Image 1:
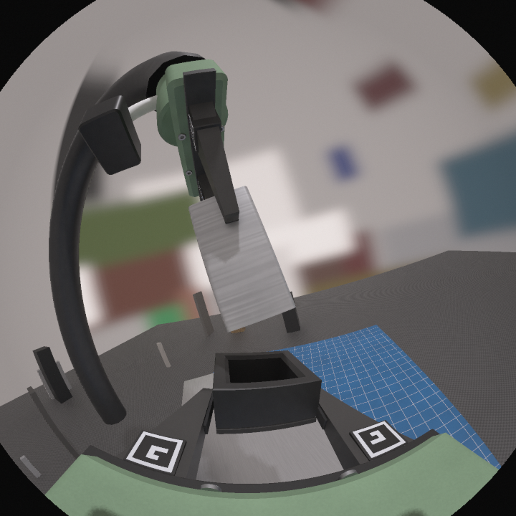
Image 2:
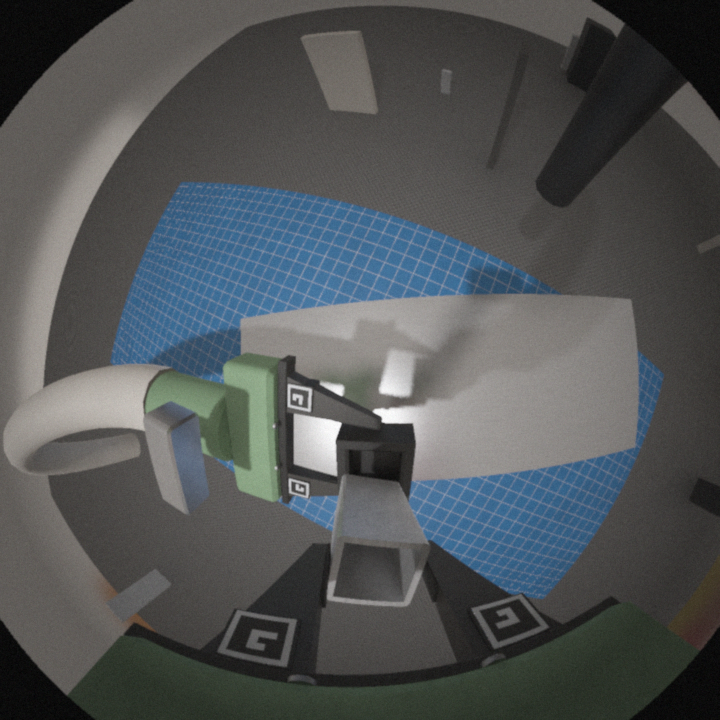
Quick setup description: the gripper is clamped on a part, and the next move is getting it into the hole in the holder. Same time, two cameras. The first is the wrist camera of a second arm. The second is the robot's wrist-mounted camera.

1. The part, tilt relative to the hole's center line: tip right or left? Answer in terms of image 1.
right
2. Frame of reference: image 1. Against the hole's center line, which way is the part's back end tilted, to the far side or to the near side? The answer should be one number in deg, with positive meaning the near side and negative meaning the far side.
-4
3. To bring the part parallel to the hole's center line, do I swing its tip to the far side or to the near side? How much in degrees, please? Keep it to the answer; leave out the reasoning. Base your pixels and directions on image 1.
4 degrees to the far side
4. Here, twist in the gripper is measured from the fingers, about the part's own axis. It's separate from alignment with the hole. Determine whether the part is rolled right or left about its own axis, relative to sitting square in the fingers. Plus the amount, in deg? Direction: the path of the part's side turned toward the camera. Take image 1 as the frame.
10 degrees left
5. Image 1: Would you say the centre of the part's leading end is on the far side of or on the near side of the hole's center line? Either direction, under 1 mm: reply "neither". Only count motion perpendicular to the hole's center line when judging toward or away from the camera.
near side
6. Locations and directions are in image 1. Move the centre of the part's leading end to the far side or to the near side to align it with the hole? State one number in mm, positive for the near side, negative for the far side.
-2.5
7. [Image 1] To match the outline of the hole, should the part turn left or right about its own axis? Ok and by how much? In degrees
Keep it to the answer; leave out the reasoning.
10 degrees right
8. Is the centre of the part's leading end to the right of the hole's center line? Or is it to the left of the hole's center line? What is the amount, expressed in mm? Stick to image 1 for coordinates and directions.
0.4 mm right
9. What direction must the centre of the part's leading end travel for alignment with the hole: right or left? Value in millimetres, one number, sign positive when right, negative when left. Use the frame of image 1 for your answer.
-0.4
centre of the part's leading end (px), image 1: (261, 317)
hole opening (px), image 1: (259, 366)
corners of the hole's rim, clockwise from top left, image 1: (227, 356), (280, 354), (300, 375), (230, 381)
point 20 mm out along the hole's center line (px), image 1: (260, 328)
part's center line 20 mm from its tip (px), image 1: (246, 278)
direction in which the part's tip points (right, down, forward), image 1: [0.35, 0.92, -0.17]
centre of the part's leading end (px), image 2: (366, 504)
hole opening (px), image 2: (374, 474)
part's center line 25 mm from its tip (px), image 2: (369, 527)
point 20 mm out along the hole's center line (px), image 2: (371, 497)
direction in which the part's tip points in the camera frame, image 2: [-0.04, 0.04, 1.00]
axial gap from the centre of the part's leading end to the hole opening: 25.9 mm
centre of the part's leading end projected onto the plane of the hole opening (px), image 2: (370, 473)
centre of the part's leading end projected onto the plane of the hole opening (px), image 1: (260, 368)
